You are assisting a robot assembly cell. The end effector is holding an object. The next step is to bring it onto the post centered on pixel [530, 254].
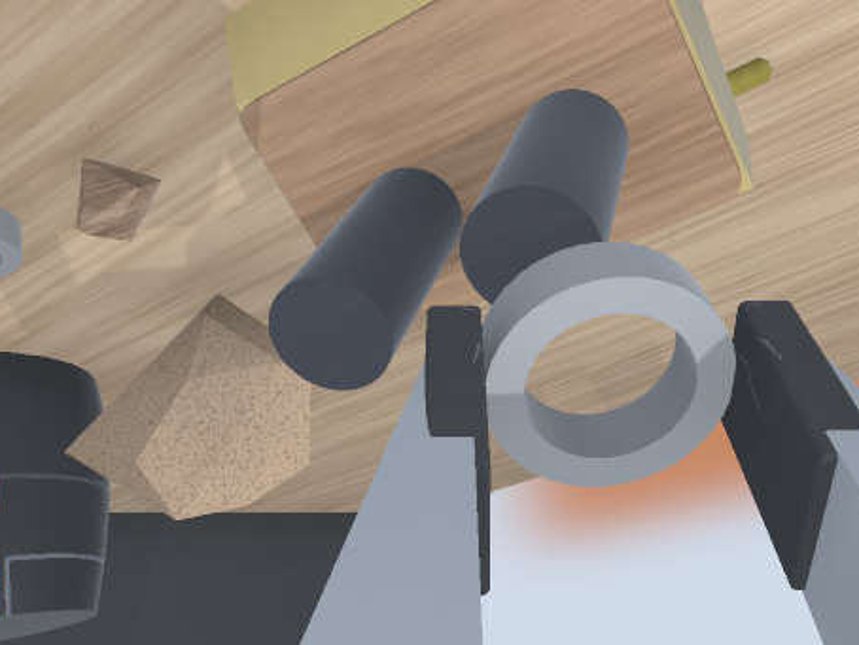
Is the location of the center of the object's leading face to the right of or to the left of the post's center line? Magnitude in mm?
right, 12.6 mm
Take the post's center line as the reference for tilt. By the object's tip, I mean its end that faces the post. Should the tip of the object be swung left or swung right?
It should be swung right.
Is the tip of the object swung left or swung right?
It's swung left.
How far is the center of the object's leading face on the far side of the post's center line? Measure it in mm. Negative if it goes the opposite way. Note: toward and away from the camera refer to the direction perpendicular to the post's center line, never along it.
+7.0
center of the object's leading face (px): [595, 348]
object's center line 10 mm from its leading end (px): [610, 388]
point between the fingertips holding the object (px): [604, 364]
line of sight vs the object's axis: 35°
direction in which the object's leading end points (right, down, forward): [-0.09, -0.52, 0.85]
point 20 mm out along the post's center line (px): [505, 319]
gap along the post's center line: 9.0 mm
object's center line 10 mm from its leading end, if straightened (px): [587, 385]
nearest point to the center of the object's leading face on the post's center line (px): [520, 281]
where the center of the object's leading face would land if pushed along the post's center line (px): [601, 317]
